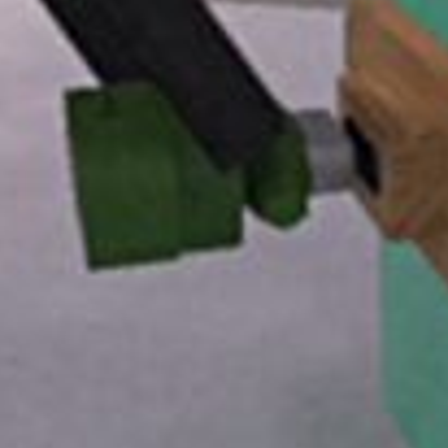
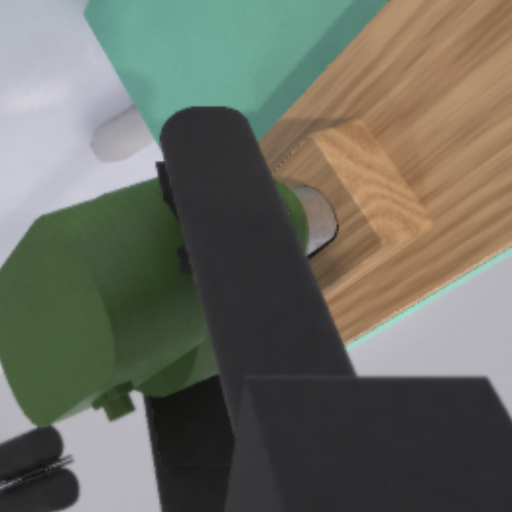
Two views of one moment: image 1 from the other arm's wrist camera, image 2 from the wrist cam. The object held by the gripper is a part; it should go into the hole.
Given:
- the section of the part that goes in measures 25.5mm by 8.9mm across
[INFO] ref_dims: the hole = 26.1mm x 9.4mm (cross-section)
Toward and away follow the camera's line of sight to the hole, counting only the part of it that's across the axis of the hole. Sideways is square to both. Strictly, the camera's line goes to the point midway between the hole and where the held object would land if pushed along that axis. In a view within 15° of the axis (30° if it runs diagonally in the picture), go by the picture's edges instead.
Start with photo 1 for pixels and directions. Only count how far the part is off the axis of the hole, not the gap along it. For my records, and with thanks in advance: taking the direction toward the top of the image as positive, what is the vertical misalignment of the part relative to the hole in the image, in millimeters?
+2 mm
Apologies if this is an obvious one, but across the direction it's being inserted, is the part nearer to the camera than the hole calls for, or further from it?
further
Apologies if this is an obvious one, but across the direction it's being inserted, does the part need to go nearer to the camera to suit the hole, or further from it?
nearer
